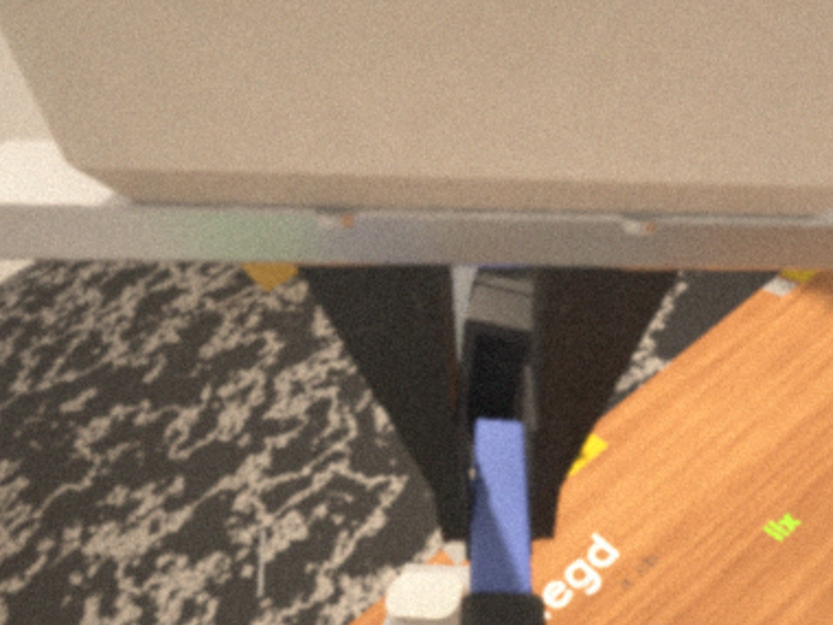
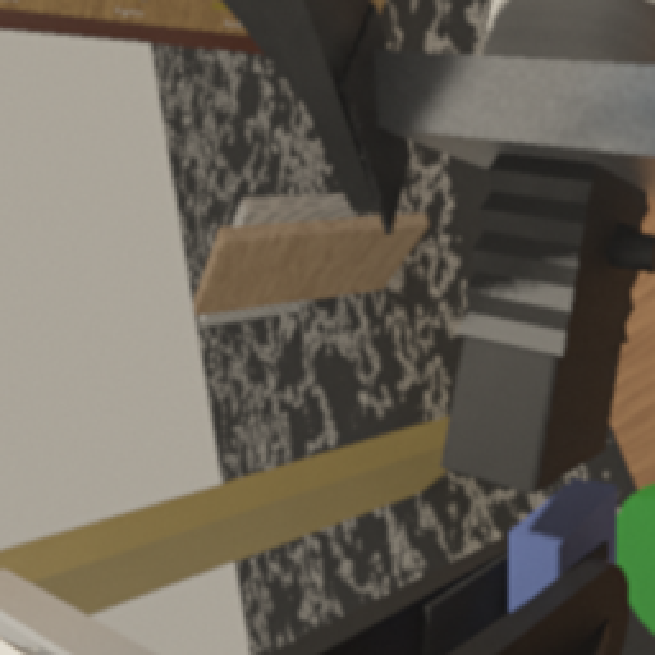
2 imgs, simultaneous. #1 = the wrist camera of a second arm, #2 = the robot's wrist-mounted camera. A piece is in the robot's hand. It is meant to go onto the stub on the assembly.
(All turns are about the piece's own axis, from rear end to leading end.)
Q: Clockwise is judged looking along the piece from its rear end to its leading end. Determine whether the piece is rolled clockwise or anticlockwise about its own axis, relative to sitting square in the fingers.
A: Clockwise

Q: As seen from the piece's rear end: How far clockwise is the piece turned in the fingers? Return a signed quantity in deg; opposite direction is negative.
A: +22
